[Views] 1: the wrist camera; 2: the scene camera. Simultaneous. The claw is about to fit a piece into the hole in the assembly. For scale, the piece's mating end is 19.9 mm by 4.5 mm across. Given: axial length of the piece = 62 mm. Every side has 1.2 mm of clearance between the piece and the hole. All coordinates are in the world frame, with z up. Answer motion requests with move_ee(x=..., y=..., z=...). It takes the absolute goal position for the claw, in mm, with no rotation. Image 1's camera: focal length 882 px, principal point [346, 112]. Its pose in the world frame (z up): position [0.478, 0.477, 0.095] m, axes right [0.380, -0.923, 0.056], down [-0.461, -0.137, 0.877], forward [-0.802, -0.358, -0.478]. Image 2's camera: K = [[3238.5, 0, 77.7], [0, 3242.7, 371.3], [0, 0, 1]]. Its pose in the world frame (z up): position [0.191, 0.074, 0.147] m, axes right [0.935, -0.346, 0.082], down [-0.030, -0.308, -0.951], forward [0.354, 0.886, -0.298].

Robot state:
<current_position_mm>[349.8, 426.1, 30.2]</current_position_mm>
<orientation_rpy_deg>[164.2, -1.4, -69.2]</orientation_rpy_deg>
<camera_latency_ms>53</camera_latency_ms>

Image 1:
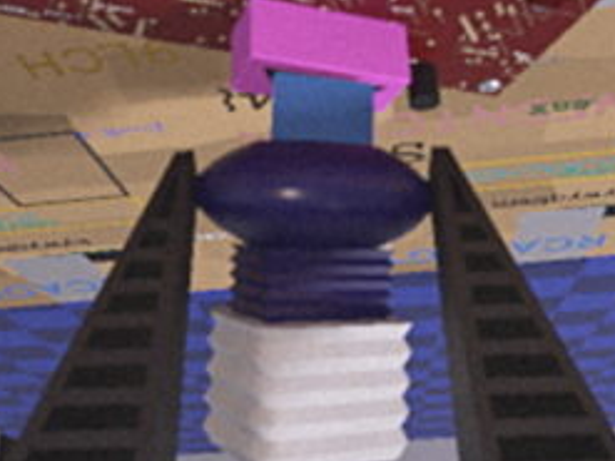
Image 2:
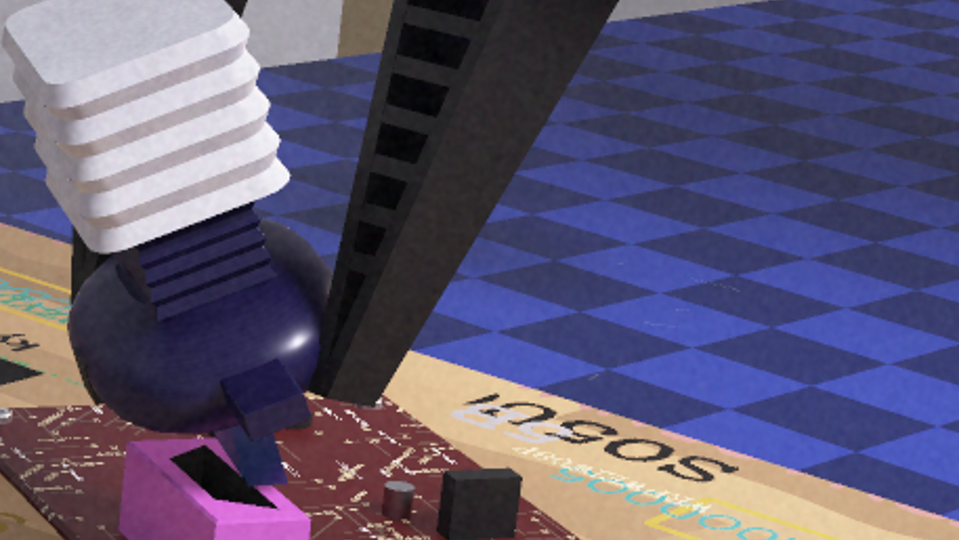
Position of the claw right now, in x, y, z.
[349.8, 426.1, 30.2]
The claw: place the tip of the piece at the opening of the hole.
move_ee(x=344.6, y=423.9, z=28.5)
